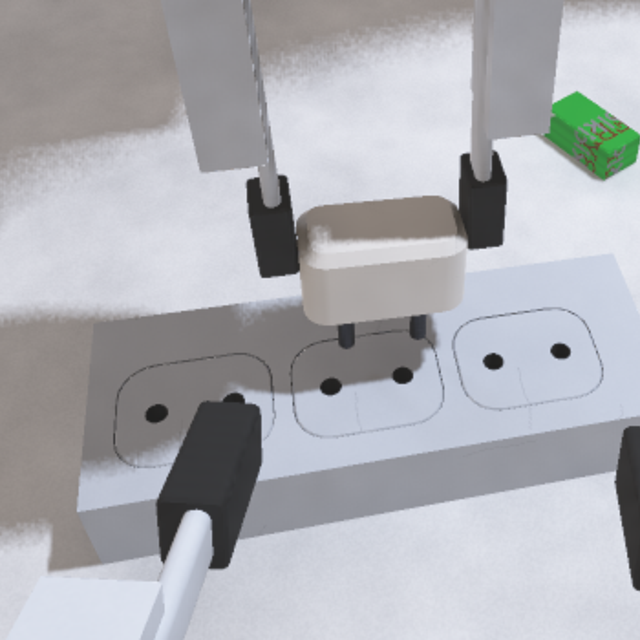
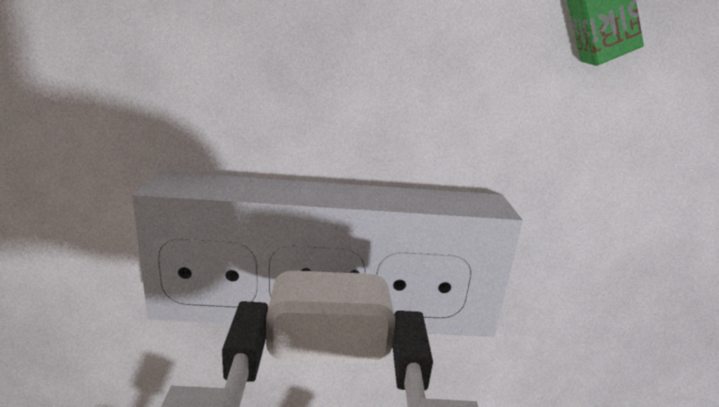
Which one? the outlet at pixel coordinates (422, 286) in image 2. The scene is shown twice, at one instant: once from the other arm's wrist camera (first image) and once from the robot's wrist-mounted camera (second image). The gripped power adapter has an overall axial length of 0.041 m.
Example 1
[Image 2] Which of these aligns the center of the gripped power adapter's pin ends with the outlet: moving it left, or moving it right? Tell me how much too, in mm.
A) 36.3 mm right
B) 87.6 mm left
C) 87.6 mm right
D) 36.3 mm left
A
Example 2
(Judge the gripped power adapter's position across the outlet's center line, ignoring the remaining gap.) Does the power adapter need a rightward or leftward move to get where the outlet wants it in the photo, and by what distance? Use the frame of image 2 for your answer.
Rightward, 36.3 mm
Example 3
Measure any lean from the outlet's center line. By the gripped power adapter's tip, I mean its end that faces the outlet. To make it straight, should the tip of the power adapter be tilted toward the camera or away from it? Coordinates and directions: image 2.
The tip should be tilted 3° toward the camera.
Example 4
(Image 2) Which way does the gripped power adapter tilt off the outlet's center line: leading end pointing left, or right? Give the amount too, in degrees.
Left, 2 degrees
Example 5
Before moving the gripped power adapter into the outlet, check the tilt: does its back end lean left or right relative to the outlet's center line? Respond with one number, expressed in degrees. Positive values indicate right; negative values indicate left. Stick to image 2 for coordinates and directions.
2
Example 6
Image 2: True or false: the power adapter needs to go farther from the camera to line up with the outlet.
True
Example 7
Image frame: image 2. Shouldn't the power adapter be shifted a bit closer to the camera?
No
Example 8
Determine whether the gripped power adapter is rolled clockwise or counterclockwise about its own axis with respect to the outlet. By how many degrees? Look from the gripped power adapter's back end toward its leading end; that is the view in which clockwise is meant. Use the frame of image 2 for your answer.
0 degrees
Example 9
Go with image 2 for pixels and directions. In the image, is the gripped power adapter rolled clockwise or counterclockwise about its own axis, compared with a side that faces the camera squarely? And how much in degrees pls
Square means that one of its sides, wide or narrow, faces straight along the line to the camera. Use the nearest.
Clockwise, 3 degrees
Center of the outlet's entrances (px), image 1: (527, 356)
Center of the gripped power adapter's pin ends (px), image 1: (382, 339)
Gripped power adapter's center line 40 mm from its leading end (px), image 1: (381, 227)
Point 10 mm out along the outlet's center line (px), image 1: (530, 333)
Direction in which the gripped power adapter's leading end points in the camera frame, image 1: [-0.07, 0.77, 0.64]
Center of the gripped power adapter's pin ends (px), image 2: (330, 272)
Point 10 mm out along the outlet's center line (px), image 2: (425, 300)
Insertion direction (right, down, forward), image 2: [-0.02, -0.40, 0.92]
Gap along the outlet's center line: 6.4 mm
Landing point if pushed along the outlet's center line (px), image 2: (331, 264)
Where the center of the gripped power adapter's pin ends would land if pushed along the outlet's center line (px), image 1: (383, 354)
